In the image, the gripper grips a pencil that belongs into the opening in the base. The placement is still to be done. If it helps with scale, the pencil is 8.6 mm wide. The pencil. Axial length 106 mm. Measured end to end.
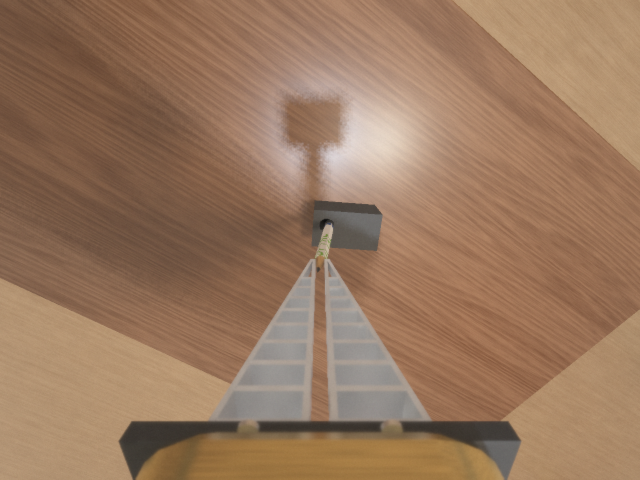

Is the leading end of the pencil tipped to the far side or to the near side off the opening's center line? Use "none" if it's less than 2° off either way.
none
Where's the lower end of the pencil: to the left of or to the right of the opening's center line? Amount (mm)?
3.9 mm right
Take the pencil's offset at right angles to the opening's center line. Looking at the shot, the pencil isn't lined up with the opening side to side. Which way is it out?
Right
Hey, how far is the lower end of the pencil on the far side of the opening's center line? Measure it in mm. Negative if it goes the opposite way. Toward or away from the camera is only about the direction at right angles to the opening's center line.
-1.5
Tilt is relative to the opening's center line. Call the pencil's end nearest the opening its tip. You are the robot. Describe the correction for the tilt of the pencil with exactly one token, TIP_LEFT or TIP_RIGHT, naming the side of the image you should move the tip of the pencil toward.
TIP_LEFT
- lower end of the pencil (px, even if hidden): [329, 223]
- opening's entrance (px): [325, 225]
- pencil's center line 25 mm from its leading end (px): [327, 231]
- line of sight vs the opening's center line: 18°
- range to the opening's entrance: 27.3 cm
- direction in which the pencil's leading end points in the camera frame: [0.10, -0.34, 0.94]
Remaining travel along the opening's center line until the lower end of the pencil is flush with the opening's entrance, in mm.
Can't tell exactly from this far: roughly 0 to 17 mm. A closer look would help.
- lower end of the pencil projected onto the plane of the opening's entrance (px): [329, 223]
